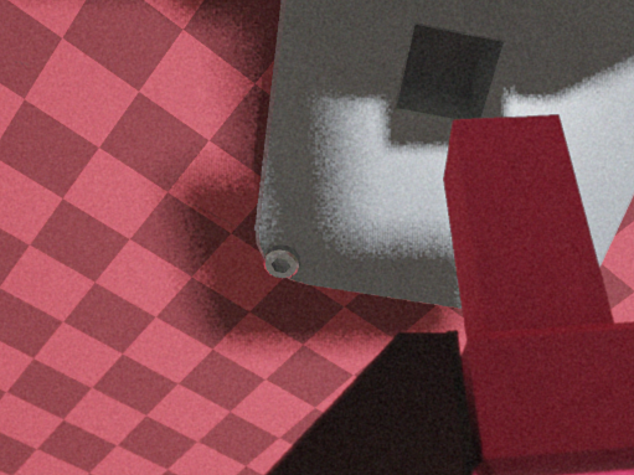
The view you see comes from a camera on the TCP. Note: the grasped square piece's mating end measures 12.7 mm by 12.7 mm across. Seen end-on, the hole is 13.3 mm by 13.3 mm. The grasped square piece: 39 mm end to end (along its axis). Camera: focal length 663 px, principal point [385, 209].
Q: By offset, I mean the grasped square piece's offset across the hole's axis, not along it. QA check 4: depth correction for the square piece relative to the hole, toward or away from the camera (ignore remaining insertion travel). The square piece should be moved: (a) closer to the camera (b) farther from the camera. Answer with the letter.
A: a
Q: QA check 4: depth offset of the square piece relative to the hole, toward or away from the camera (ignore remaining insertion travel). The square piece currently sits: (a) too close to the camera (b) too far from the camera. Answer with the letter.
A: b
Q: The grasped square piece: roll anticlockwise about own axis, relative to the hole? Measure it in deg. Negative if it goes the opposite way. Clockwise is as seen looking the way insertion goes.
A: 12
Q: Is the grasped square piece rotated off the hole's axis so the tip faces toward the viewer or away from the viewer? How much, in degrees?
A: 28° toward
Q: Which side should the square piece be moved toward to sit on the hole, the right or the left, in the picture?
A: left
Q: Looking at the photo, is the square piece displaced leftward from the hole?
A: No
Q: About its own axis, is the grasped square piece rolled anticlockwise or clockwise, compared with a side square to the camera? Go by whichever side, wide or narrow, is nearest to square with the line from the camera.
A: Clockwise
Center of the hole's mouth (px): [448, 77]
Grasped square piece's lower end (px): [497, 146]
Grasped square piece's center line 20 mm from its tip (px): [526, 294]
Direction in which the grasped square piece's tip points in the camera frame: [-0.08, -0.87, 0.49]
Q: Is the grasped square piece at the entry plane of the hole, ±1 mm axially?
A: No
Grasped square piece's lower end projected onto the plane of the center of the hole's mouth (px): [478, 85]
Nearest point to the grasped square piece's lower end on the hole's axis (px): [461, 136]
